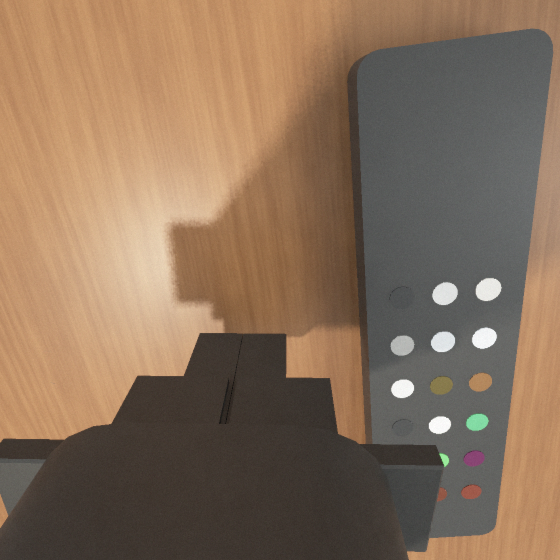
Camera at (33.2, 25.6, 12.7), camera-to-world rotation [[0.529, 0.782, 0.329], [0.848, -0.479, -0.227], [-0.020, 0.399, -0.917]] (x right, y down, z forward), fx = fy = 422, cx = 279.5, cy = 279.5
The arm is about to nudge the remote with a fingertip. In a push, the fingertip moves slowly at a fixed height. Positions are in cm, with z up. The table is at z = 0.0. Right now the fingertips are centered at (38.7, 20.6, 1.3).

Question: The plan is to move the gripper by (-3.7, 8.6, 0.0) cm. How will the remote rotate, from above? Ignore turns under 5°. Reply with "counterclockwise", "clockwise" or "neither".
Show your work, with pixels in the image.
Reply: The push goes from (244, 351) to (453, 84).
In the image, it goes mostly up.
The center of mass is at (433, 337). Projected to the push's height, it's at (437, 345).
The push's line passes left of the center of mass.
Pushing up, left of the center of mass, turns it clockwise.
Answer: clockwise
